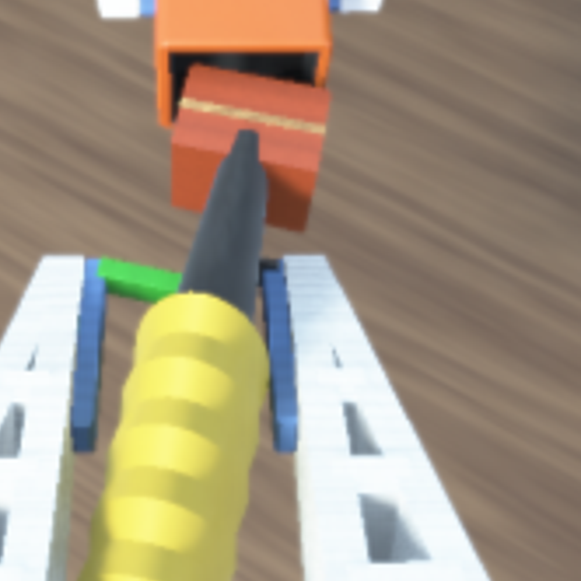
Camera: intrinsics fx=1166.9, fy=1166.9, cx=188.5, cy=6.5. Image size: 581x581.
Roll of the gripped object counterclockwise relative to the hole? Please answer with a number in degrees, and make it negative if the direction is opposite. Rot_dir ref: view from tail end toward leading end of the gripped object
-0.1

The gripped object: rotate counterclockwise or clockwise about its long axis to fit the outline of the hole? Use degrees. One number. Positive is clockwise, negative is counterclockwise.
-0.1

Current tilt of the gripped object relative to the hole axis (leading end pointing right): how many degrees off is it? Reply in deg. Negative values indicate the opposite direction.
+12.7

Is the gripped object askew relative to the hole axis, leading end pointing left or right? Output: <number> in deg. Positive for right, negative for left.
+12.7
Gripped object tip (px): (257, 110)
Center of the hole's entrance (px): (241, 89)
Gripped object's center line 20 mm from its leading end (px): (223, 272)
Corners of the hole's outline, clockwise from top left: (171, 52), (316, 51), (305, 122), (173, 123)
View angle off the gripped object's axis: 60.2°
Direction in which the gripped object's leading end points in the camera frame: [0.22, -0.80, 0.56]
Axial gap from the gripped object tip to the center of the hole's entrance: 1.8 mm
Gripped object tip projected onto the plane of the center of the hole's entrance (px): (257, 96)
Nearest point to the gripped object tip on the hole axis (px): (242, 103)
